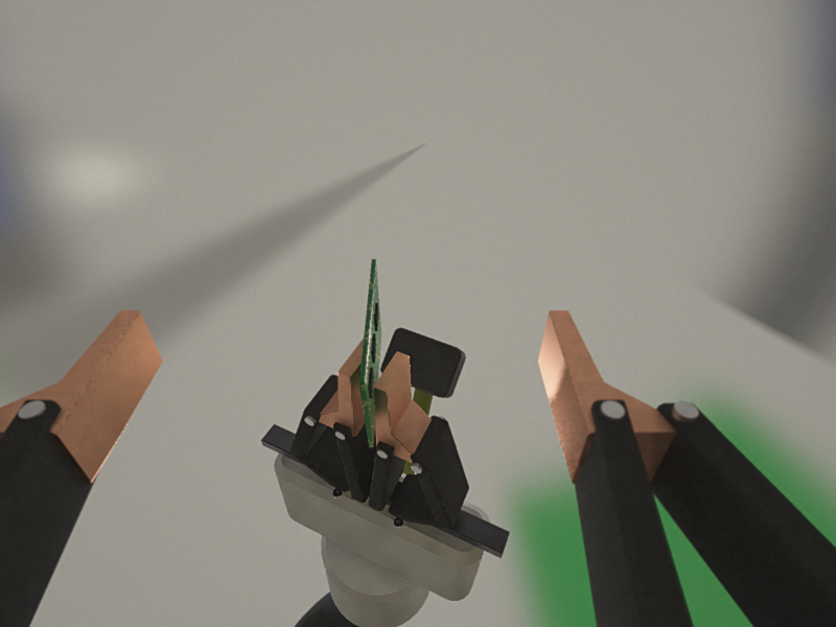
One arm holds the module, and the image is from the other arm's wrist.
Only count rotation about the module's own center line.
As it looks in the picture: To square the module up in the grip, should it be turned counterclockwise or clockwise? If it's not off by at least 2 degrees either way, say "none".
clockwise
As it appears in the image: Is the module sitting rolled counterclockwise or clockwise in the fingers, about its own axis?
counterclockwise
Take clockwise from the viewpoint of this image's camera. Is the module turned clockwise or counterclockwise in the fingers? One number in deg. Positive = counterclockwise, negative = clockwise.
24
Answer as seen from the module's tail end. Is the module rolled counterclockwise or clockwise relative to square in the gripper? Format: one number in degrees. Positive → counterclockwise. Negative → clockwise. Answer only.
-24
